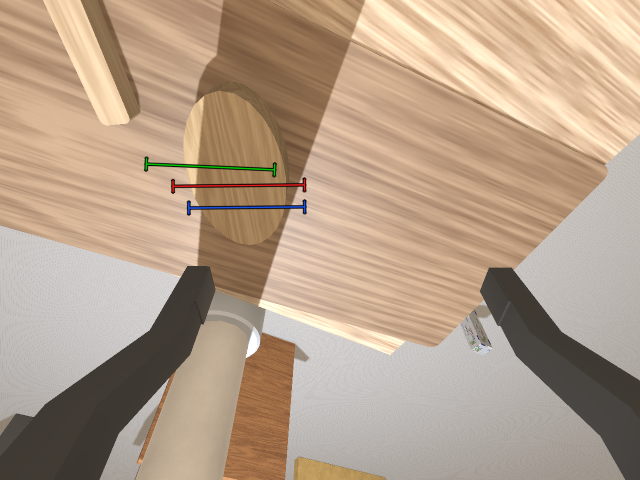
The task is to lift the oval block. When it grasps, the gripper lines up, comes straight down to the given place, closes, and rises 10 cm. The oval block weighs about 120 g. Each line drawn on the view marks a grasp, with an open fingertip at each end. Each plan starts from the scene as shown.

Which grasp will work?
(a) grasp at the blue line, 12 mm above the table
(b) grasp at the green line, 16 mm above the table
(a)

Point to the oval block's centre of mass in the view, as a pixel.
(240, 170)
